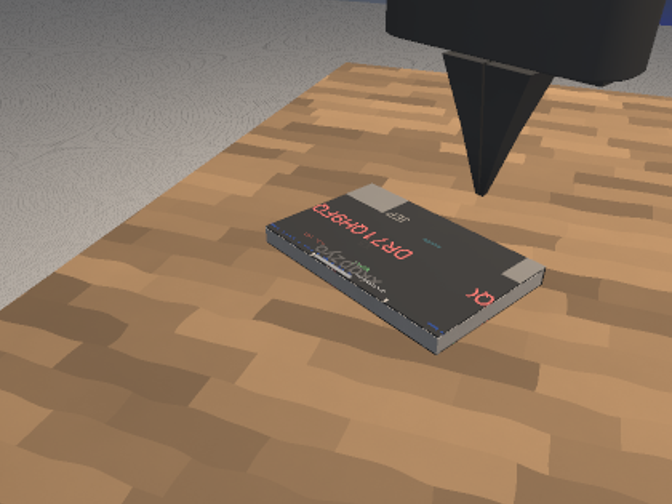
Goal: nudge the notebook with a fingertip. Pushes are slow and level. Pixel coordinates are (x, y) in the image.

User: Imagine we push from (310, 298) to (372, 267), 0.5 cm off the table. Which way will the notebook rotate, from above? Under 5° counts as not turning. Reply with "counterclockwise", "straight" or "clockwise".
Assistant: straight

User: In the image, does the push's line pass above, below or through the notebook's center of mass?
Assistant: Through it

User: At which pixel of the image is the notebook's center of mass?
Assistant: (398, 253)
